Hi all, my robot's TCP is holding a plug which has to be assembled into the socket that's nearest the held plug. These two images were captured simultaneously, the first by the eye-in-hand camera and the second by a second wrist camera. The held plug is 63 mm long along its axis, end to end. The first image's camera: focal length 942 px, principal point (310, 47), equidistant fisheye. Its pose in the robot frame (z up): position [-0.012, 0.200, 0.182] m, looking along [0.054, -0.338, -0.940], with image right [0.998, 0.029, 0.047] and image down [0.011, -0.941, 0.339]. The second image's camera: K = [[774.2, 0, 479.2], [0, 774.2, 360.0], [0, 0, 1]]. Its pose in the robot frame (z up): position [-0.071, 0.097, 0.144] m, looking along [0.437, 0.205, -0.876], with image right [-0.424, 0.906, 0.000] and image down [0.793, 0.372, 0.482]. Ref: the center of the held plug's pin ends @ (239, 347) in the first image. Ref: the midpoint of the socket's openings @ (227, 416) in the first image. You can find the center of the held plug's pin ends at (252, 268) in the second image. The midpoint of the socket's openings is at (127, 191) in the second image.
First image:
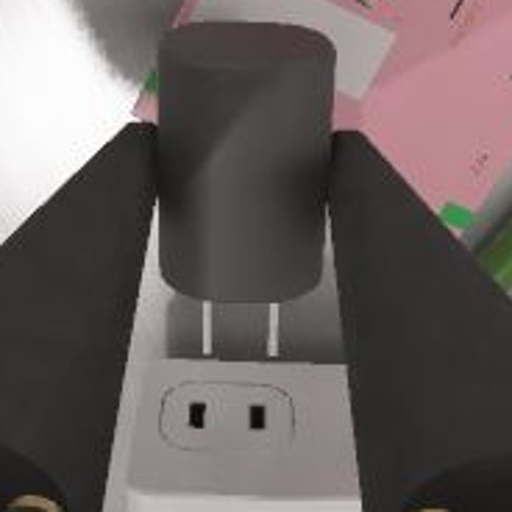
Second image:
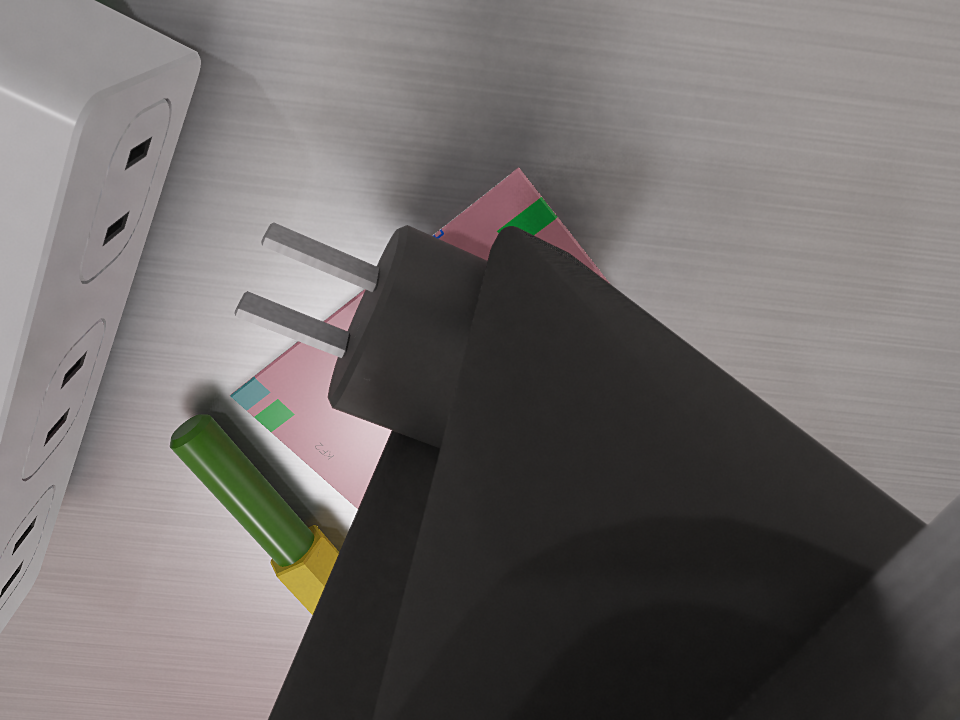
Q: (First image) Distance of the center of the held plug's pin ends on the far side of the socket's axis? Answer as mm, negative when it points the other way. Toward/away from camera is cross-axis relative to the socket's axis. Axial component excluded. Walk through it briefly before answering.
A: The first image: leading end at (239, 347), socket at (227, 416)
The second image: leading end at (252, 268), socket at (127, 191)
Let g be the gap along the axis, d the offset away from the first image's camera, and s the offset to the right in the first image
s ≈ 2.2 mm
In the first image it looks 13.9 mm out along the axis: 0.74 g + 0.67 d = 13.9
In the second image it looks 19.8 mm out along the axis: 0.97 g + 0.22 d + 0.11 s = 19.8
Solving: g = 20.6 mm, d = -2.0 mm
=> -2.0
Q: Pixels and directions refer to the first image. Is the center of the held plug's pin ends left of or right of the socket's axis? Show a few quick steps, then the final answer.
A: Leading end at (239, 347), socket at (227, 416)
Gap along the axis ≈ 20.6 mm
Pushed straight in, it lands at (237, 423)
Its miss has a component of 10.5 px right
Scale that way ≈ 4.79 px/mm
Offset = 10.5 / 4.79 = 2.2 mm
=> right
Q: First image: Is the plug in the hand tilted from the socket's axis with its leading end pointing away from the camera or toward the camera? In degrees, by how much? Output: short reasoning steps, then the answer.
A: If it were straight, the plug would be seen about 52° from end-on
It's seen about 55° from end-on
Its rear end leans 55 - 52 = 3° away from the camera, so its leading end points toward the camera
=> toward, 3°
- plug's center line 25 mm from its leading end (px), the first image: (241, 236)
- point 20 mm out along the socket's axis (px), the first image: (228, 342)
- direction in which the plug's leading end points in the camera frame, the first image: [-0.05, 0.95, 0.29]
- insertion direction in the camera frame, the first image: [-0.06, 0.94, 0.34]
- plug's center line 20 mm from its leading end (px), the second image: (374, 318)
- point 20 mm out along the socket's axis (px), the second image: (256, 250)
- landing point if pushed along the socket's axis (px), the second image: (117, 208)
